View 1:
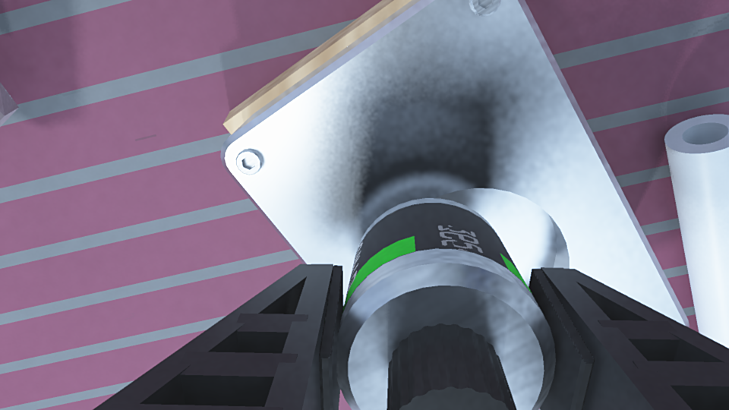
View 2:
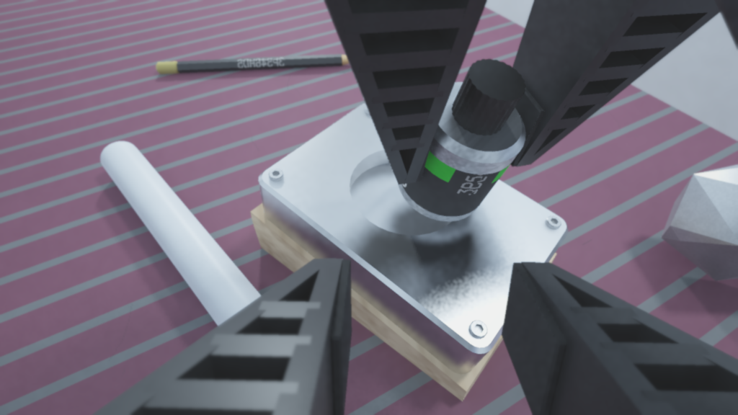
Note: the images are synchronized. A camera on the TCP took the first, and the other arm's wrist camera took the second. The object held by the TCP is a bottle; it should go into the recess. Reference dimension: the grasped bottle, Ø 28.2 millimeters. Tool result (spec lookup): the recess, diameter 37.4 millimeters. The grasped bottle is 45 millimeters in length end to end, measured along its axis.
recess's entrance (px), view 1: [473, 275]
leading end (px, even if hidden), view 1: [429, 266]
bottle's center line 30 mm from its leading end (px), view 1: [442, 358]
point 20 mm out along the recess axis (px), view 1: [495, 341]
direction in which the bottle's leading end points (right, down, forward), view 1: [0.07, -0.28, 0.96]
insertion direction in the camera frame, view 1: [0.02, -0.40, 0.92]
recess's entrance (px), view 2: [406, 188]
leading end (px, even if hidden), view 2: [438, 186]
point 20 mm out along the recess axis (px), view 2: [417, 144]
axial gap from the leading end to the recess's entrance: 3 mm
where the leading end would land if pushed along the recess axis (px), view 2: [436, 192]
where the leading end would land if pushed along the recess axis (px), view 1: [427, 258]
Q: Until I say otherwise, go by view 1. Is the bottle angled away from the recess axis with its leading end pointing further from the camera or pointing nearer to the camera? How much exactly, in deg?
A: further, 7°
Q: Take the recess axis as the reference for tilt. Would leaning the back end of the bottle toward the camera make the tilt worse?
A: Yes
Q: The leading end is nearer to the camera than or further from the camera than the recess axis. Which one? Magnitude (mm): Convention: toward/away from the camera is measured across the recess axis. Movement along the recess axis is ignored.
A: nearer, 6 mm
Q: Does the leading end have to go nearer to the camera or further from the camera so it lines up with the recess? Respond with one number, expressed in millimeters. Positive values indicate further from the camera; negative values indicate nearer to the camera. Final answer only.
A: +6
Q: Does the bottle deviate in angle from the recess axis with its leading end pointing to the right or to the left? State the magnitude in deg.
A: 0°
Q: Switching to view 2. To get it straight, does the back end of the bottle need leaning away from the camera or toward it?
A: Away from the camera
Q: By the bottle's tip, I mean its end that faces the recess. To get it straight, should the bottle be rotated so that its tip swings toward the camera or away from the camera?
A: Toward the camera
